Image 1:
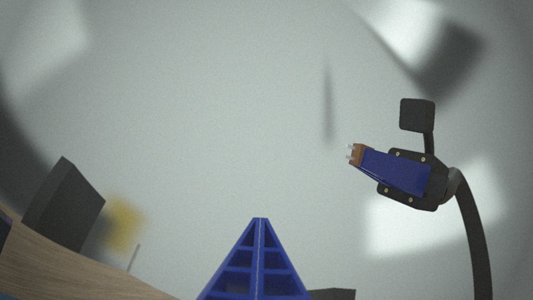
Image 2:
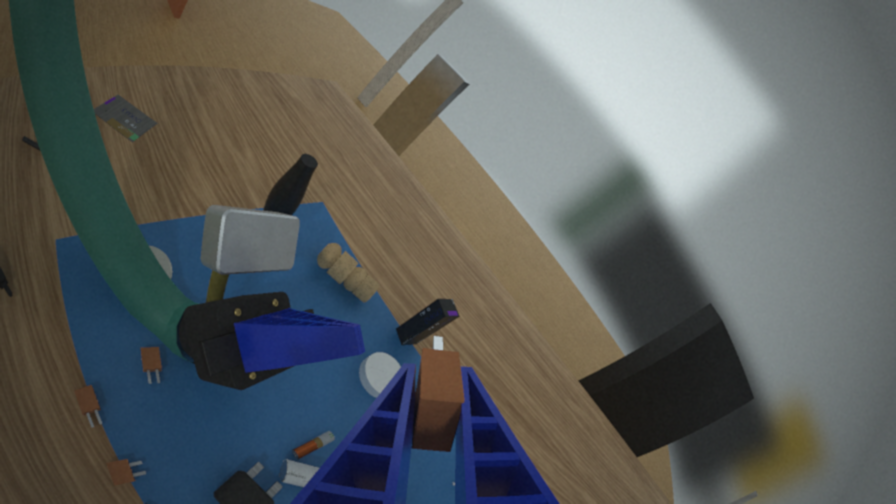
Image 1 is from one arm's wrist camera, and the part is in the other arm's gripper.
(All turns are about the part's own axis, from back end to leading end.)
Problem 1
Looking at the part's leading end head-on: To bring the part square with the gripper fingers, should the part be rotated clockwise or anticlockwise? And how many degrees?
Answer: clockwise, 6°
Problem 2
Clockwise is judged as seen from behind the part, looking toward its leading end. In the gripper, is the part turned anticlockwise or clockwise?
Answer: clockwise
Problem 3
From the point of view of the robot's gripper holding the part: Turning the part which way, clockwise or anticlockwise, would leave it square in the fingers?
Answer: anticlockwise
